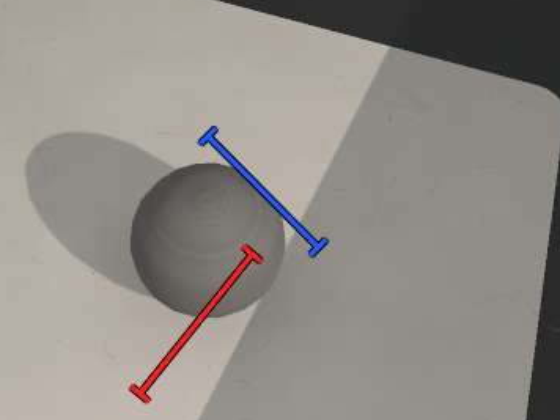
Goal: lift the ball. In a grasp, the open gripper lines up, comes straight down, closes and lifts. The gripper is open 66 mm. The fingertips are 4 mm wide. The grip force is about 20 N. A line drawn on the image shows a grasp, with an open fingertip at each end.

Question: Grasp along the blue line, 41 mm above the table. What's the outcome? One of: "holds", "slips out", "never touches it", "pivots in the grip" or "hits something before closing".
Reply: slips out
